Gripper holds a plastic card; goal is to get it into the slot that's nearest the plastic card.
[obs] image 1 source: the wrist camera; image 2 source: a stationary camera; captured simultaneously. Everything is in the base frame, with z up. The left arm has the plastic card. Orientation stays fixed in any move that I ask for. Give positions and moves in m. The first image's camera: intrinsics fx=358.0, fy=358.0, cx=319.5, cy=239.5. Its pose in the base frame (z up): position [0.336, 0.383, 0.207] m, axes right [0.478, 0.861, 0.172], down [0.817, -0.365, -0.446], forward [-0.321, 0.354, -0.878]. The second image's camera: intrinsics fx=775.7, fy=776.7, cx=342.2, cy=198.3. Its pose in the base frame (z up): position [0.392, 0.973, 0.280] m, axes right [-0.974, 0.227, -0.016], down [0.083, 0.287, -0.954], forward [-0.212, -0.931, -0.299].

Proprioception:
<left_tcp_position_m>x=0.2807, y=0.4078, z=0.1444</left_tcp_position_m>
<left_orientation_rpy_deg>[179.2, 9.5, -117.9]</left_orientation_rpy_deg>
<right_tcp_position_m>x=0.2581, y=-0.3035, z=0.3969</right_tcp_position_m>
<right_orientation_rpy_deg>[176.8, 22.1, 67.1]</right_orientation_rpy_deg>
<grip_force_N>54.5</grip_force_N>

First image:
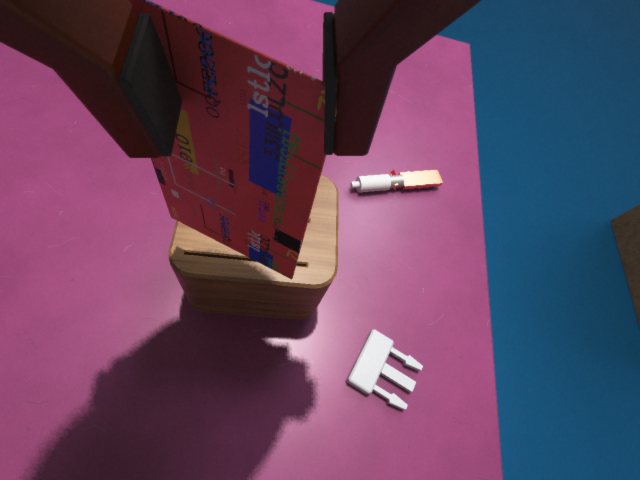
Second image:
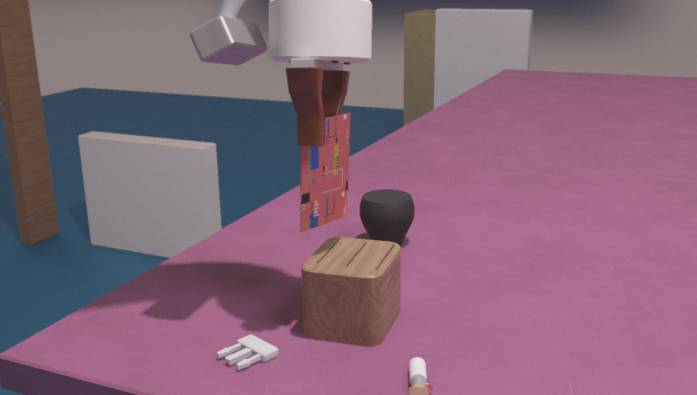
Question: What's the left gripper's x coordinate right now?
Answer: 0.2807 m
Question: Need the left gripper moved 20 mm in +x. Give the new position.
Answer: x=0.3007, y=0.4078, z=0.1444
